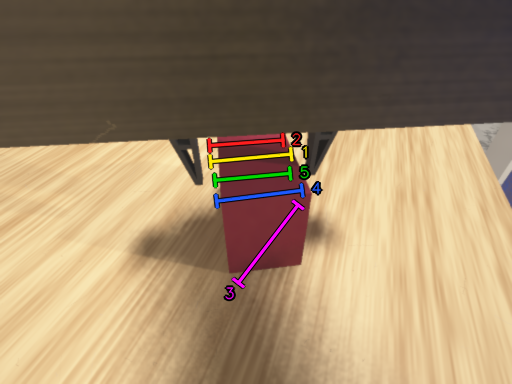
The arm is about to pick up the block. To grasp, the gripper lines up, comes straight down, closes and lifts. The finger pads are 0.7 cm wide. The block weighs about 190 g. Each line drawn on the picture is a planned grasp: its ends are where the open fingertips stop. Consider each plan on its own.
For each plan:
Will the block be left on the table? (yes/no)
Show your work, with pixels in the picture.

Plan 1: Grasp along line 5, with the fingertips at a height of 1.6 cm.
Open fingertips: (215, 180) and (290, 173)
Way in: clear.
The fingers overlap it by 4.2 cm from their tips.
Width at the pads: 4.4 cm
Once gripped, the pads press on it head-on.
Weight: about 190 g
Center of mass: (256, 190), 3.4 cm horizontally from the middle of where it's gripped
The pads can hold that.
Answer: no

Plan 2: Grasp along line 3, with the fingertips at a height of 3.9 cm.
Open fingertips: (238, 282) and (298, 204)
Way in: a finger hits the block at (294, 176).
Answer: yes

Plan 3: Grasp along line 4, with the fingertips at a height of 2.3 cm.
Open fingertips: (216, 201) and (302, 190)
Way in: clear.
The fingers overlap it by 3.5 cm from their tips.
Width at the pads: 4.4 cm
Once gripped, the pads press on it head-on.
Weight: about 190 g
Center of mass: (256, 190), 0.2 cm horizontally from the middle of where it's gripped
The pads can hold that.
Answer: no

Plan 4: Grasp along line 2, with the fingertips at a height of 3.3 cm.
Open fingertips: (209, 145) and (282, 140)
Way in: clear.
Between the pads: nothing. They close 1.1 cm to the side of it.
Answer: yes
